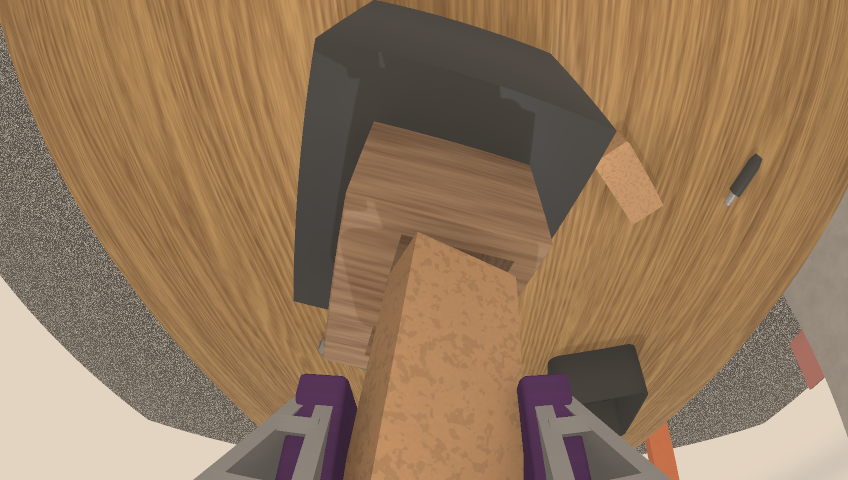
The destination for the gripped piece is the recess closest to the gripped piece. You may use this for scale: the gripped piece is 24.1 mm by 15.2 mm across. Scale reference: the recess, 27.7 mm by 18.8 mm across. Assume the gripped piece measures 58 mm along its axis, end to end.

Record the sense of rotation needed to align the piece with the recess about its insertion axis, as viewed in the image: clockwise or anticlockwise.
anticlockwise
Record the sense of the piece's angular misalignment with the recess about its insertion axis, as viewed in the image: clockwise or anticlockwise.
clockwise
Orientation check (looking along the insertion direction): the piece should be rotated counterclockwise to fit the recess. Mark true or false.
True
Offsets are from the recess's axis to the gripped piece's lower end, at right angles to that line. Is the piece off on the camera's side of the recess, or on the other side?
the camera's side
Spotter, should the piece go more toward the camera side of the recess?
No
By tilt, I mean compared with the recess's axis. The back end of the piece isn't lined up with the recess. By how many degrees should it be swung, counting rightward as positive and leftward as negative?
+3°
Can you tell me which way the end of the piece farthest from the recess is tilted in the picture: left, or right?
Left
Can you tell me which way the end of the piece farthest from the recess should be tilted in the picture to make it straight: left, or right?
Right
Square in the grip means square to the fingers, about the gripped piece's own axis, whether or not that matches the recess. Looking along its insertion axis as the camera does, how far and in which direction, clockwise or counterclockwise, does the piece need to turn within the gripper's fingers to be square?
It needs to turn 28° counterclockwise in the fingers.
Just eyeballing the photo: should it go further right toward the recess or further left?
It should go further left.
